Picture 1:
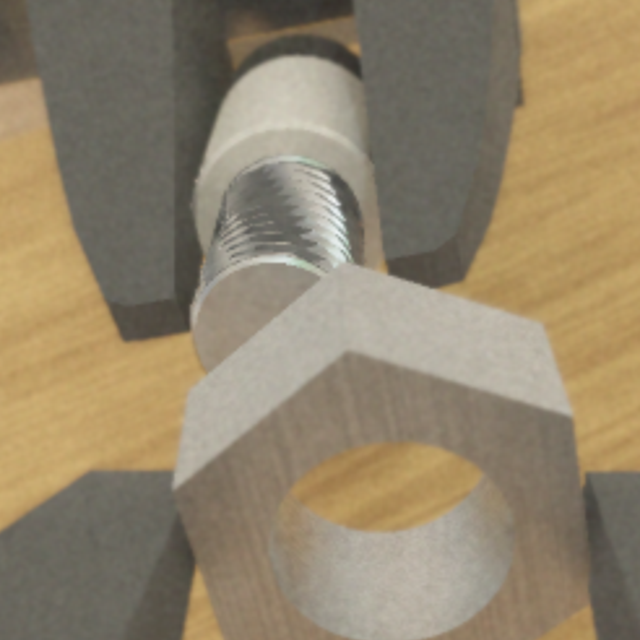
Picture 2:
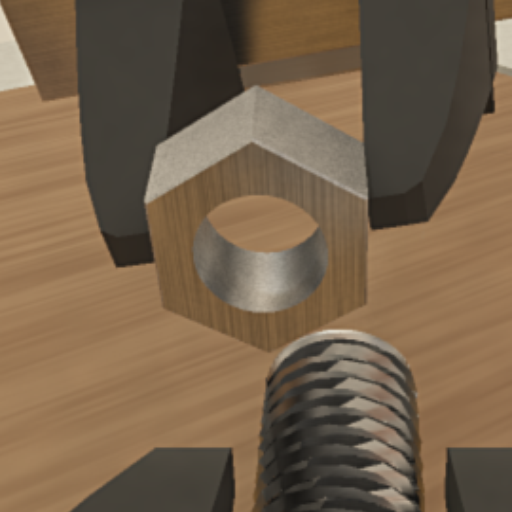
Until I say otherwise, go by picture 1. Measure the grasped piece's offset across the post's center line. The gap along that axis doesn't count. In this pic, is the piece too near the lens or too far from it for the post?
Too near

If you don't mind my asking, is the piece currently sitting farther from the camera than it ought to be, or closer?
closer

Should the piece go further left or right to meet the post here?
left

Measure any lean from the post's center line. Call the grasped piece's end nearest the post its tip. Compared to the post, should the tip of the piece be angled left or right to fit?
Right.
